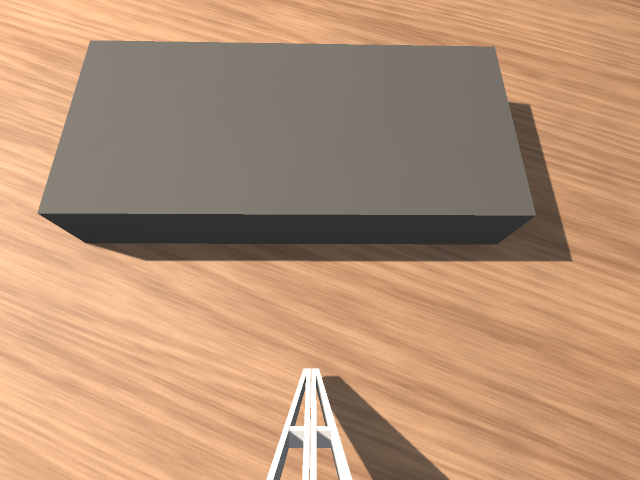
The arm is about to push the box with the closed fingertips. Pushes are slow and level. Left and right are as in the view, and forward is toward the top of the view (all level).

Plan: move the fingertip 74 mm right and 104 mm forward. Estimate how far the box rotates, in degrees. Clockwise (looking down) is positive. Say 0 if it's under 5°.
-25
